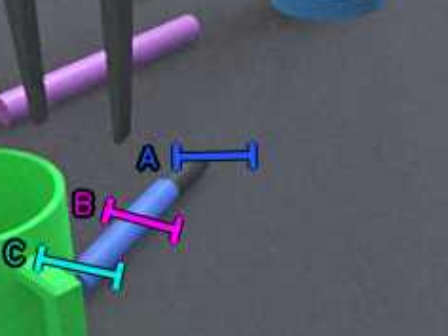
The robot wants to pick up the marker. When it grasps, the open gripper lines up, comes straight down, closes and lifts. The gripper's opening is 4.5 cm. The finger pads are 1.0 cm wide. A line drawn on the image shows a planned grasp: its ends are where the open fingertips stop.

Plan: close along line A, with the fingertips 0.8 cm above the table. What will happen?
A finger catches its edge, and pushes it aside.
